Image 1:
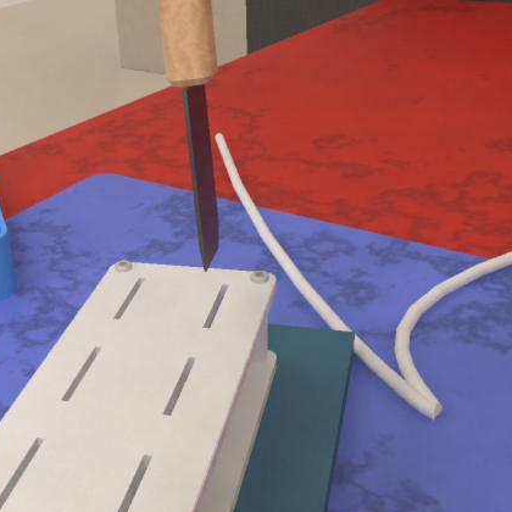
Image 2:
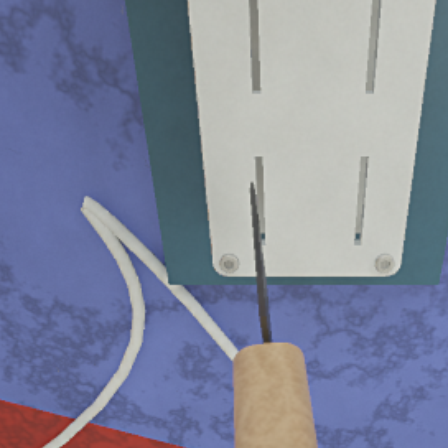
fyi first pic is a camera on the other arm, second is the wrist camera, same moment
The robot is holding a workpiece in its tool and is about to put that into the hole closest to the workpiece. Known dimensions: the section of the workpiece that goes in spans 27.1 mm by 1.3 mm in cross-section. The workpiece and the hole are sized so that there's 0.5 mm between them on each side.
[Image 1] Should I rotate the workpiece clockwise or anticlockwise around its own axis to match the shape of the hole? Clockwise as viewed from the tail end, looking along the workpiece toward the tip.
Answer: Clockwise
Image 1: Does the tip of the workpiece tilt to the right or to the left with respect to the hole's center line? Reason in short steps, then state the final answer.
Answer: Tip at [212, 258]
50 mm back along its center line: [195, 99]
If it were straight, that would be at [205, 103]
The difference has a component of 9.9 px to the left
At about 3.47 px/mm, that's 9.9 / 3.47 = 2.9 mm
Its tail end leans asin(2.9 / 50) = 3° that way, so its tip points to the right
=> Right
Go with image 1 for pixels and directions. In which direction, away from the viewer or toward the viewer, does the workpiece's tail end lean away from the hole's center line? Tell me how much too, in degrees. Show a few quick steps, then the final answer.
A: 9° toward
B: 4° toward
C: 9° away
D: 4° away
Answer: If it were straight, the workpiece would be seen about 62° from end-on
It's seen about 71° from end-on
Its tail end leans 71 - 62 = 9° away from the viewer, so its tip points toward the viewer
=> C
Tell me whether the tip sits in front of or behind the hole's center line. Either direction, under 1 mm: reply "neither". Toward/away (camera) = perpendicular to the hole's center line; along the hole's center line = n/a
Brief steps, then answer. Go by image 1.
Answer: Image 1: tip at [212, 258], hole at [216, 305]
Image 2: tip at [257, 220], hole at [260, 203]
Let g be the gap along the axis, d the offset away from image 1's camera, and s the offset to the right in image 1
s ≈ -0.7 mm
In image 1 it looks 14.8 mm out along the axis: 0.86 g + 0.51 d = 14.8
In image 2 it looks 4.7 mm out along the axis: 0.38 g + 0.85 d + 0.36 s = 4.7
Solving: g = 18.7 mm, d = -2.5 mm
=> In front
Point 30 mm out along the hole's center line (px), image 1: [212, 223]
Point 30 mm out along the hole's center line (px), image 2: [255, 248]
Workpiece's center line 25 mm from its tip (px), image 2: [261, 276]
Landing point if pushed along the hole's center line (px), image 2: [260, 194]
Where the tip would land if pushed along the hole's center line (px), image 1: [214, 309]
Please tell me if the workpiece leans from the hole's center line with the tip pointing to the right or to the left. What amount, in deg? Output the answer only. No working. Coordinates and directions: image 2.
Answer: 6° left
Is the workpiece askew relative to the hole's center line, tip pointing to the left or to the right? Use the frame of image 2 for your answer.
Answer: Left
